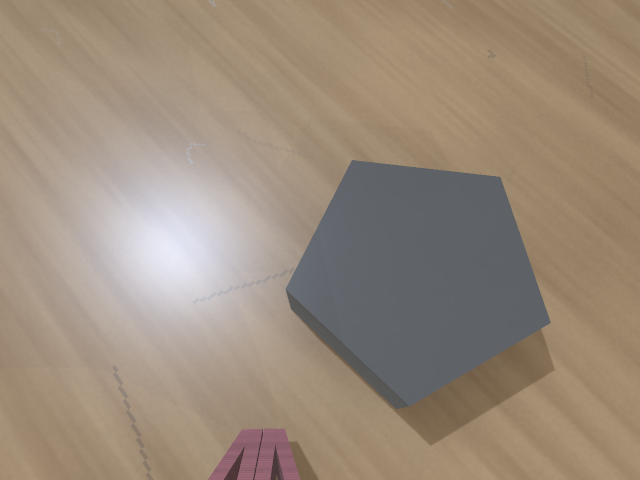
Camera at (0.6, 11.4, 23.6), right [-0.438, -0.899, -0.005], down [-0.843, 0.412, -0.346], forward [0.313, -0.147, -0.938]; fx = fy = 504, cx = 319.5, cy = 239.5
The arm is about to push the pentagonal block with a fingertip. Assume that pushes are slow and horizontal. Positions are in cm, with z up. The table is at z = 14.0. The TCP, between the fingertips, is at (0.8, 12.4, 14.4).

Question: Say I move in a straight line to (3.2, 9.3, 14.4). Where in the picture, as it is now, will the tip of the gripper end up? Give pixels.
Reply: (360, 248)

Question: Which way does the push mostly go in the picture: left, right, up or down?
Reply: up

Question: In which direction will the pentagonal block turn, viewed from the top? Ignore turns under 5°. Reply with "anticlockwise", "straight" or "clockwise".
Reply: clockwise
